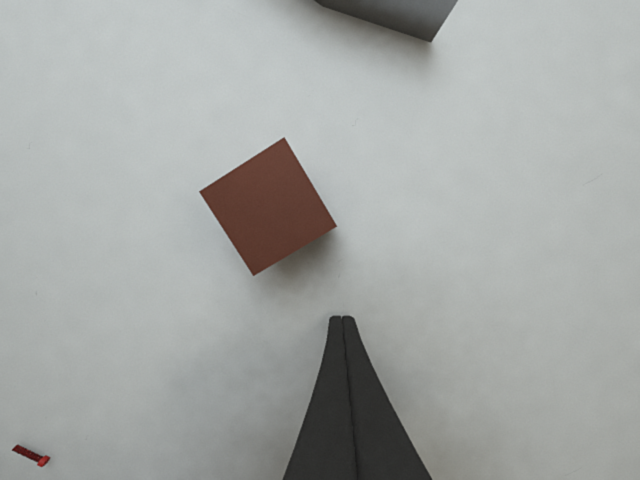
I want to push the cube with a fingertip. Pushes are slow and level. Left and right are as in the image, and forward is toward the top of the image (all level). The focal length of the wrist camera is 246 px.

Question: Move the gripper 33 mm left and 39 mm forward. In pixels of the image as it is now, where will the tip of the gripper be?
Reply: (275, 241)

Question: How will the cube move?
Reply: It slides, and turns clockwise by about 20° (seen from above).

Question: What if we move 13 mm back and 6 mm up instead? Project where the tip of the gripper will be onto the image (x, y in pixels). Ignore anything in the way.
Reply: (342, 348)
